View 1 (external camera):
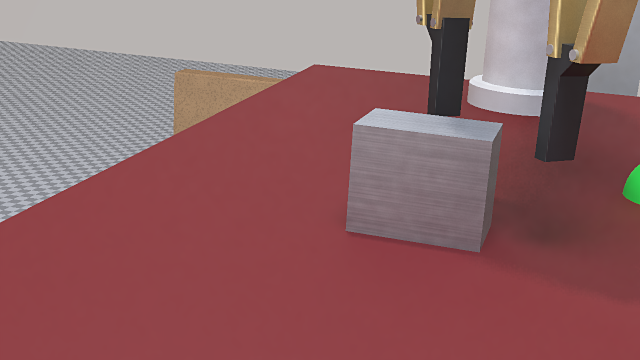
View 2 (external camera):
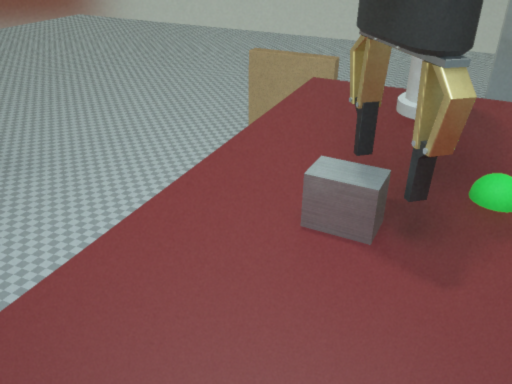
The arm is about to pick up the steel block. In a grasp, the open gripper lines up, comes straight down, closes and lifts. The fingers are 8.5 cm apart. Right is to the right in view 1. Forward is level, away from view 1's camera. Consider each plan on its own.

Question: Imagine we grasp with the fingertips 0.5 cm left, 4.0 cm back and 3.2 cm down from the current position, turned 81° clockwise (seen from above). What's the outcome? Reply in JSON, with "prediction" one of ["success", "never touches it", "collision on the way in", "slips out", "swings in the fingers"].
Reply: {"prediction": "slips out"}

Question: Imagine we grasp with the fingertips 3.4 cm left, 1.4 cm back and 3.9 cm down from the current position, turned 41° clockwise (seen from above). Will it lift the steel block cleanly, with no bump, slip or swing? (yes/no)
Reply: yes

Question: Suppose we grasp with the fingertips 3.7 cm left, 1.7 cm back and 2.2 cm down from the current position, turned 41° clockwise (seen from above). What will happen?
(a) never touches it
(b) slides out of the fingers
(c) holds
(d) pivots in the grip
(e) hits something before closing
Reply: c

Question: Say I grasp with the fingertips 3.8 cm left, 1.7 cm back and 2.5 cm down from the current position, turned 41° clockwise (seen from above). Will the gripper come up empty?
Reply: No

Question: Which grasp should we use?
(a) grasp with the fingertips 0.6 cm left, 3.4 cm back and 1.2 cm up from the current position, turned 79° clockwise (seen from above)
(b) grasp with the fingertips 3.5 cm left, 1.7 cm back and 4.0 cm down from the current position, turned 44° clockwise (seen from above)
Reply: (b)

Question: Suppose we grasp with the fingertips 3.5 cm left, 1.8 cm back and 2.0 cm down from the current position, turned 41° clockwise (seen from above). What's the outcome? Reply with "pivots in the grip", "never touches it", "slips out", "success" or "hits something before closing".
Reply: success

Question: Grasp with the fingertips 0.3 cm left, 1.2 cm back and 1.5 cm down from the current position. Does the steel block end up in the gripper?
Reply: No

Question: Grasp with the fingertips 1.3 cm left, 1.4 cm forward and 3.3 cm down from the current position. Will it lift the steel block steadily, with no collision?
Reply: No.

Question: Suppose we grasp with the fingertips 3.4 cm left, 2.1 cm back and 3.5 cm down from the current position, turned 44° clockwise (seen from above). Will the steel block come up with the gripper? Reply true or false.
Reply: true
